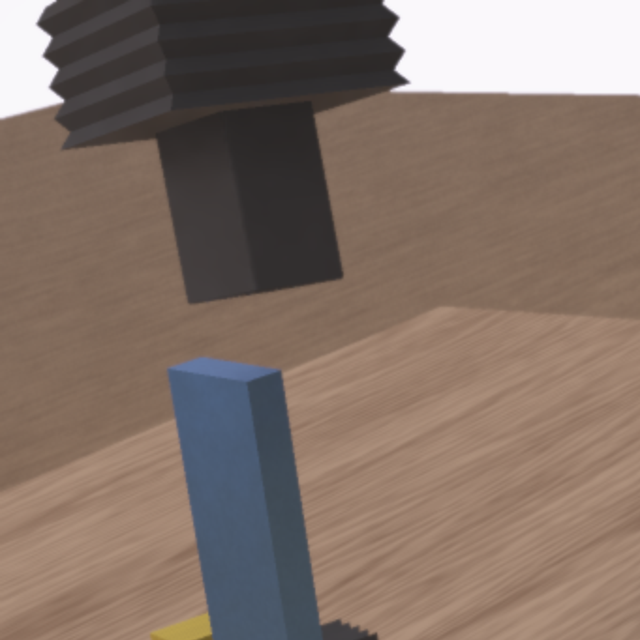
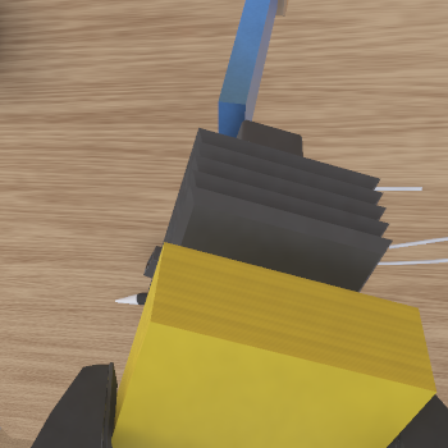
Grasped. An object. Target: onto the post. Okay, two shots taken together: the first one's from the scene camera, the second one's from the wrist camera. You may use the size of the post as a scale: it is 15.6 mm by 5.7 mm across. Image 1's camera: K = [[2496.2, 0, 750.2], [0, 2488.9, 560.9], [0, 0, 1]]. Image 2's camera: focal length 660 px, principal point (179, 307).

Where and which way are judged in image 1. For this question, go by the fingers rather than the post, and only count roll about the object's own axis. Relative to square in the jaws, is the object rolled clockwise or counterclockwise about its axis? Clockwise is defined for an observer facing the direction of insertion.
Clockwise
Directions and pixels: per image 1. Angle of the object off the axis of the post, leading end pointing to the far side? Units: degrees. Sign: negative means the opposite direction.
-13
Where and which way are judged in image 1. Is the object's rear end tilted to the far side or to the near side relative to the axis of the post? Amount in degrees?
13 degrees to the far side
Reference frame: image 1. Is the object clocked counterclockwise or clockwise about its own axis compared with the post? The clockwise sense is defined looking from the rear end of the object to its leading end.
Clockwise
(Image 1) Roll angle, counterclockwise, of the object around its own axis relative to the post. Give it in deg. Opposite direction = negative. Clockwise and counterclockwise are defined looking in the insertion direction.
-15
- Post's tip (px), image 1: (223, 369)
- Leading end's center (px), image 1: (264, 292)
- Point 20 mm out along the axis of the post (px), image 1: (198, 214)
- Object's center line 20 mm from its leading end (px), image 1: (235, 135)
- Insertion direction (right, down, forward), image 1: [0.08, 0.94, 0.34]
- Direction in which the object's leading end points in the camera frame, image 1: [0.16, 0.98, 0.13]
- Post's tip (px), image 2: (231, 132)
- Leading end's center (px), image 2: (255, 172)
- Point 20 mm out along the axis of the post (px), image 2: (214, 201)
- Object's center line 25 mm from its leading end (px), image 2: (252, 250)
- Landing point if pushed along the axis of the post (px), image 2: (261, 144)
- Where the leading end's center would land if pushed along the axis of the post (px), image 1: (274, 357)
